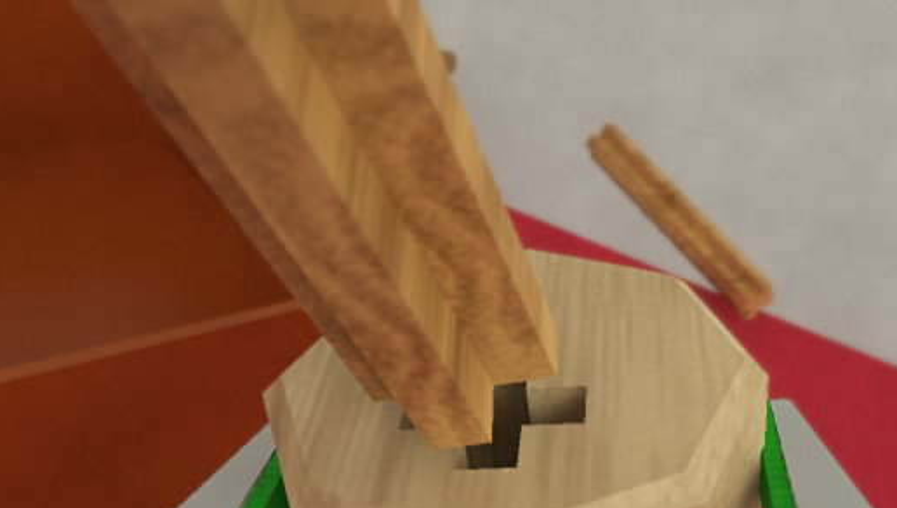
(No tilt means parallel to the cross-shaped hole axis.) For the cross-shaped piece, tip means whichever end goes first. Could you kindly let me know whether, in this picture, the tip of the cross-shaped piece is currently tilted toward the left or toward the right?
The tip is tilted toward the right.

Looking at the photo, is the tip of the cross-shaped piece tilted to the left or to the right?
To the right.

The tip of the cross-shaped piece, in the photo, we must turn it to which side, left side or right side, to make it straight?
left

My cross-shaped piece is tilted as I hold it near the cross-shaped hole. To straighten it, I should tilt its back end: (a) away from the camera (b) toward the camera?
a

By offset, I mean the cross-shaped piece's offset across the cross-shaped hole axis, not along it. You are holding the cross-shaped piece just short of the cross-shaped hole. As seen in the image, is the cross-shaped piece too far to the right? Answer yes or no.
No

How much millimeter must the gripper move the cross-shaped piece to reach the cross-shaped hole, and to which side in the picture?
1.8 mm to the right

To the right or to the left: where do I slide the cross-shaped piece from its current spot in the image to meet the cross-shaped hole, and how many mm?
To the right, 1.8 mm
